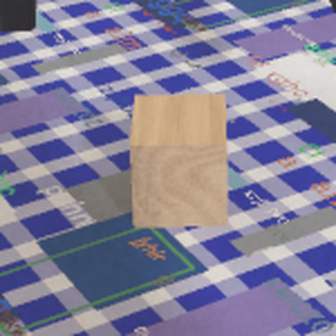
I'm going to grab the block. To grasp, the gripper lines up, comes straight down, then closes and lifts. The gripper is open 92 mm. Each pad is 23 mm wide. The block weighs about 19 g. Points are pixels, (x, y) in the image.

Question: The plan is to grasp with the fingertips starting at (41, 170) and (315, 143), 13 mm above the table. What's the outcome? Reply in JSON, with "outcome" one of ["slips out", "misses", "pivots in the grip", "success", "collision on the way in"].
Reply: {"outcome": "success"}
